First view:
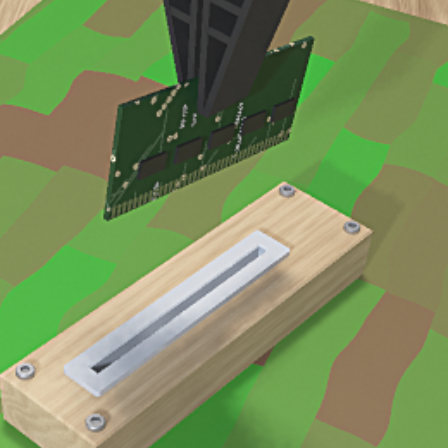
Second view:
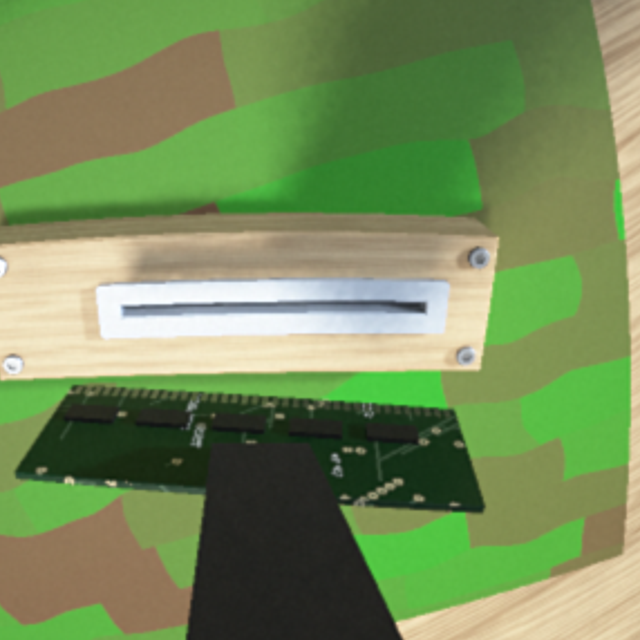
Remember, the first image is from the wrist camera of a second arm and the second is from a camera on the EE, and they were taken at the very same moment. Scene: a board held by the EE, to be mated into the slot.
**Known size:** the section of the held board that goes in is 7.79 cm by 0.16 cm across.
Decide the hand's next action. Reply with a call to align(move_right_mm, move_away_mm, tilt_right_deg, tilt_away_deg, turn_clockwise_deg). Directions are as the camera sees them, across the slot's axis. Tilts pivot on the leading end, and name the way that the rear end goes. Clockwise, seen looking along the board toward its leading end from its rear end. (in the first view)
align(-2.6, -5.5, -6, -5, -1)
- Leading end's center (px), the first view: [203, 176]
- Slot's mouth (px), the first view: [184, 304]
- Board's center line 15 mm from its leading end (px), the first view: [212, 129]
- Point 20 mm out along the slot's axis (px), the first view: [187, 254]
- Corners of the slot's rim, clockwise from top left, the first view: [90, 366], [259, 245], [266, 249], [98, 371]
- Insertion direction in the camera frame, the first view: [-0.08, 0.65, 0.76]
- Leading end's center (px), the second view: [260, 398]
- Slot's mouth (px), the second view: [275, 308]
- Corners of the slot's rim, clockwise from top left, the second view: [121, 306], [426, 302], [424, 313], [122, 317]
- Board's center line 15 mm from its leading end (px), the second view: [253, 437]
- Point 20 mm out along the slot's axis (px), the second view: [281, 340]
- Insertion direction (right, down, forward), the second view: [0.00, -0.54, 0.84]
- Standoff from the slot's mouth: 44.4 mm
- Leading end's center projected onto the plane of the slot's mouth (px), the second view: [252, 313]
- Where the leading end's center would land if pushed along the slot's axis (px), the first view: [193, 293]

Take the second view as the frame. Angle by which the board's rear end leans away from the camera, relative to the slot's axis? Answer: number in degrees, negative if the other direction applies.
-3
